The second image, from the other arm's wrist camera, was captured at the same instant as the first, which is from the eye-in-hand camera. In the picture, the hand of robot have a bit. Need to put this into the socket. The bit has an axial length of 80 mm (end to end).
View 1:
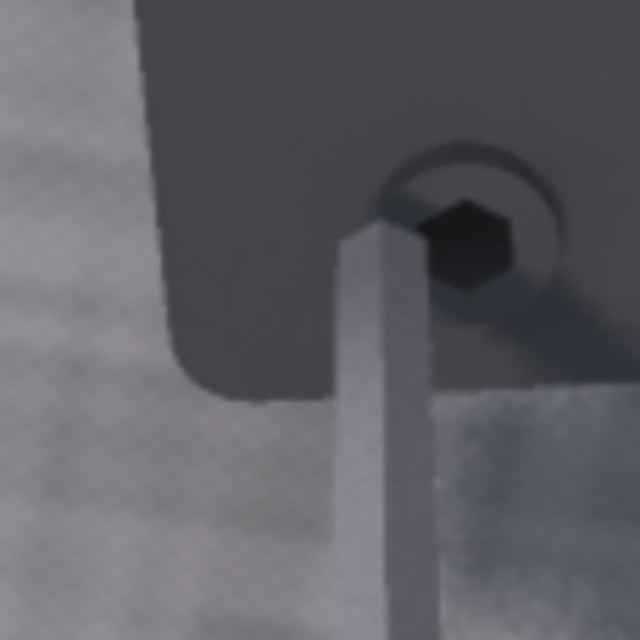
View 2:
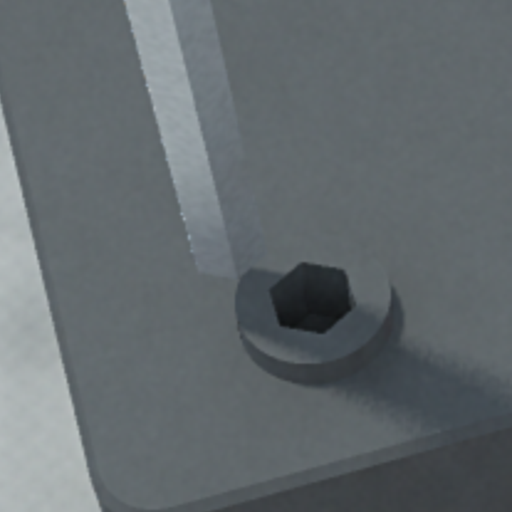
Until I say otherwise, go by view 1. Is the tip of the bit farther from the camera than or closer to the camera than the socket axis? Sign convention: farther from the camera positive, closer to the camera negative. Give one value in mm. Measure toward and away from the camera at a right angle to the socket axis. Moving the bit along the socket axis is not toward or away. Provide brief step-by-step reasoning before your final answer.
View 1: tip at [383, 259], socket at [466, 246]
View 2: tip at [228, 249], socket at [312, 297]
Let g be the gap along the axis, d the offset away from view 1's camera, and s the offset to the right in view 1
s ≈ -5.1 mm
In view 1 it looks 0.4 mm out along the axis: 0.5 g + 0.87 d + 0.03 s = 0.4
In view 2 it looks 4.5 mm out along the axis: 0.56 g - 0.82 d + 0.11 s = 4.5
Solving: g = 5.4 mm, d = -2.5 mm
Answer: -2.5
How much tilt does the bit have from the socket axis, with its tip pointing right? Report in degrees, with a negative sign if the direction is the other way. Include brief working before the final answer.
Tip at [383, 259]
30 mm back along its center line: [387, 557]
If it were straight, that would be at [396, 557]
The difference has a component of 9.4 px left
At about 19.92 px/mm, that's 9.4 / 19.92 = 0.5 mm
Its back end leans asin(0.5 / 30) = 1° that way, so its tip points right
Answer: 1
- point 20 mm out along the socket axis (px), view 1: [483, 423]
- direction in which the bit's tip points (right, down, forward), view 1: [-0.12, -0.54, 0.83]
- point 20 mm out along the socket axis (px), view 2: [283, 134]
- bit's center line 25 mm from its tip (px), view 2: [174, 31]
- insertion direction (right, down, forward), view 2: [0.04, 0.57, 0.82]
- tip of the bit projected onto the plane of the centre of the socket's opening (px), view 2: [237, 290]
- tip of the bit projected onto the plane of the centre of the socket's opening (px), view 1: [381, 216]
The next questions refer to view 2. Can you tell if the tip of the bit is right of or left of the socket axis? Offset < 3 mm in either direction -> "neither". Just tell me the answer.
left
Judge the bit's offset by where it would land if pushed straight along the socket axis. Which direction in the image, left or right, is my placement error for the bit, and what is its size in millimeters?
Left, 5.3 mm
